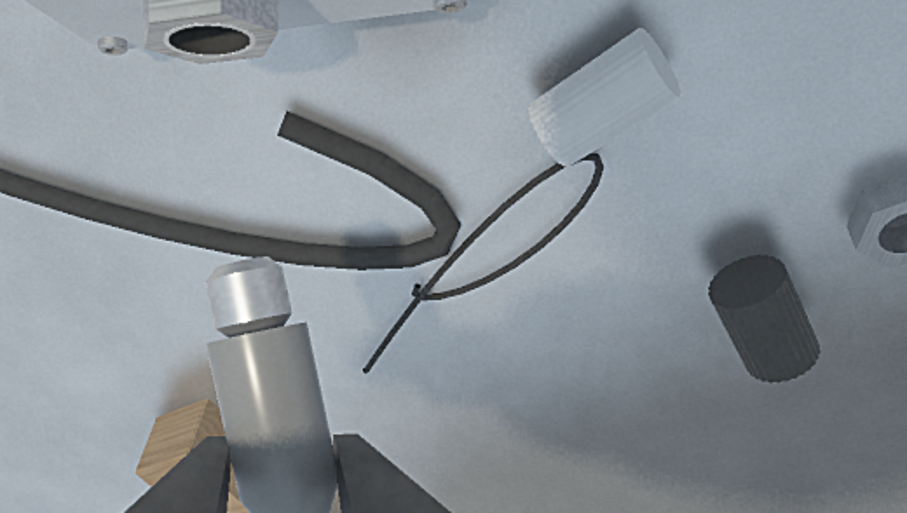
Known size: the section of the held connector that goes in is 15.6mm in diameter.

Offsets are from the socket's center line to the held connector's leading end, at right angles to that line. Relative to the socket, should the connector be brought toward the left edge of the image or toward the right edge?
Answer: It should be brought toward the left edge.
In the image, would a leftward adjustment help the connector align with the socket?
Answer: Yes
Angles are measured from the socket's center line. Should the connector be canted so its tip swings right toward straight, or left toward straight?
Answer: Right
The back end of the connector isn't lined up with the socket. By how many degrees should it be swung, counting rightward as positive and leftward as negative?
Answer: -11.0°
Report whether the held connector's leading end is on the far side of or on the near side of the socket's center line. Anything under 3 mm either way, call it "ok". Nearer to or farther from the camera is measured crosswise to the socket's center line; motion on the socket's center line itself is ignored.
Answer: ok
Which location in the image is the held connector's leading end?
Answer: (241, 263)
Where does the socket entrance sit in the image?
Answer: (209, 40)
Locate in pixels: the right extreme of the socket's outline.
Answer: (250, 41)
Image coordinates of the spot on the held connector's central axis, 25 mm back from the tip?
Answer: (267, 386)
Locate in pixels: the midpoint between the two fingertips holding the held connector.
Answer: (282, 443)
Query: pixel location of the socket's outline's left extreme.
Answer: (168, 40)
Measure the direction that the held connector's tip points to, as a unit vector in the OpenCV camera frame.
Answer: [-0.21, -0.98, -0.07]
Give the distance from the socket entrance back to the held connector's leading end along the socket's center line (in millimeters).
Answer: 42.7
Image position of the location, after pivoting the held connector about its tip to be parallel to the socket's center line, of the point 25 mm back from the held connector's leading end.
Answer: (243, 389)
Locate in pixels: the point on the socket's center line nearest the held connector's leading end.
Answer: (214, 263)
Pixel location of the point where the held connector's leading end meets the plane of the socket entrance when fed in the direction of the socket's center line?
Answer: (237, 41)
